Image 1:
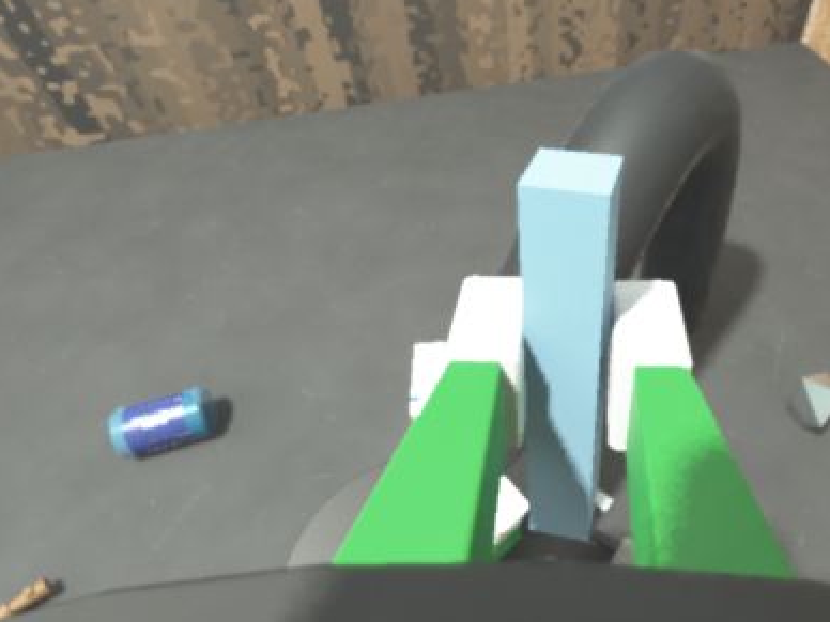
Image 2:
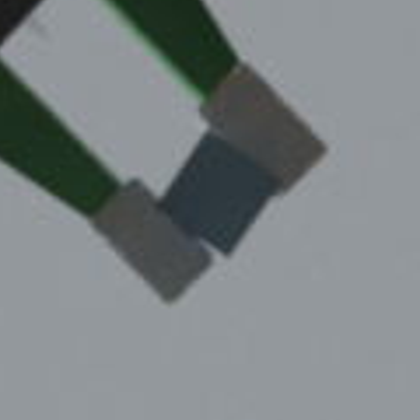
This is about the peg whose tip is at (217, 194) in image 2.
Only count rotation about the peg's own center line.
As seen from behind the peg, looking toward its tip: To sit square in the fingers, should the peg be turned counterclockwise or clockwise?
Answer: Counterclockwise
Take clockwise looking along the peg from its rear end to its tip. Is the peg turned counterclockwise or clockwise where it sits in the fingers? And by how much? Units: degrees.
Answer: 11° clockwise
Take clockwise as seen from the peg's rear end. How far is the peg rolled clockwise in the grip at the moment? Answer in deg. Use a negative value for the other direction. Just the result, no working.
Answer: +11
